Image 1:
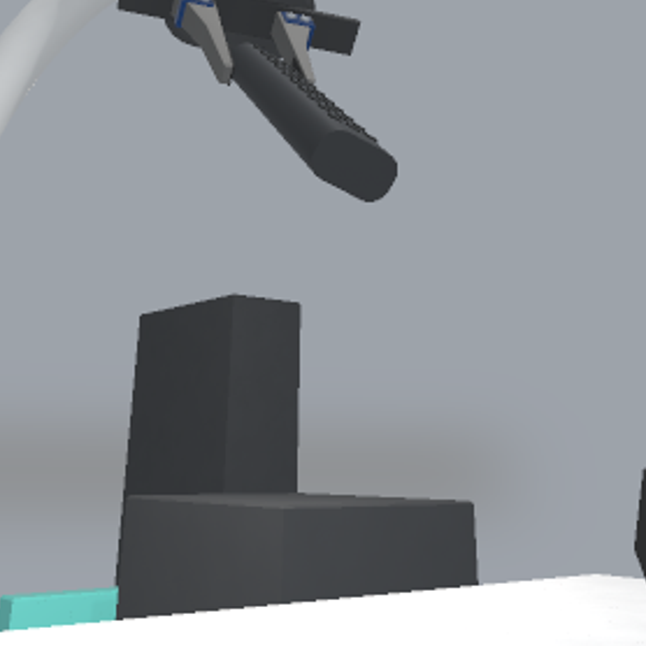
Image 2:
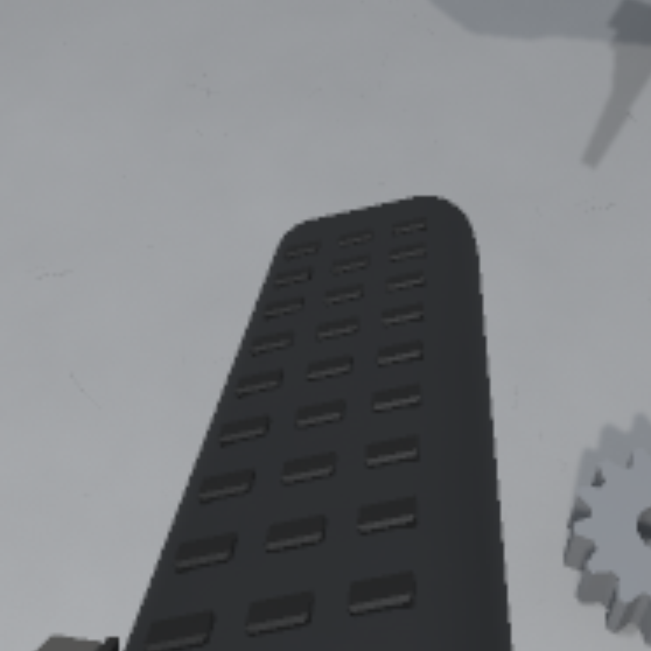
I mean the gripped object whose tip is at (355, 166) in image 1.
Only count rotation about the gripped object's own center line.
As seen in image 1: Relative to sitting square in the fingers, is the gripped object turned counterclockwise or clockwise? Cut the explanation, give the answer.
Clockwise
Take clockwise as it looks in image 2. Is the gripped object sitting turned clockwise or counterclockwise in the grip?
Counterclockwise
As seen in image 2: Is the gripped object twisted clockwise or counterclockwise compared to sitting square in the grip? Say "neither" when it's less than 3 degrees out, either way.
Counterclockwise
